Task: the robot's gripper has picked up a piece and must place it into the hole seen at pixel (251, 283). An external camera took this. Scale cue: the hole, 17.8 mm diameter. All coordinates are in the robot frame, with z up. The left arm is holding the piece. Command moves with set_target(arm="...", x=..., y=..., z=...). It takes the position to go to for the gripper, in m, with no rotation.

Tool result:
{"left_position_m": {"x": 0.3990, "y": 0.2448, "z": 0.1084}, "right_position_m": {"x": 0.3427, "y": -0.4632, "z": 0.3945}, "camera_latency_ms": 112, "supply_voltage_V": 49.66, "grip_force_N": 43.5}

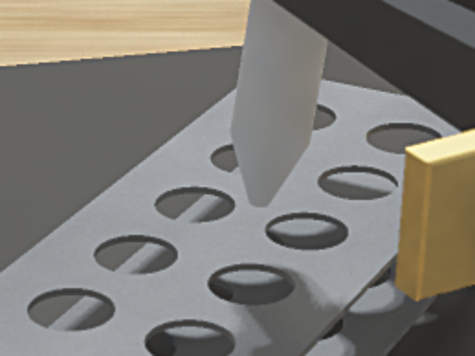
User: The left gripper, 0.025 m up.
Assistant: set_target(arm="left", x=0.3990, y=0.2448, z=0.1334)
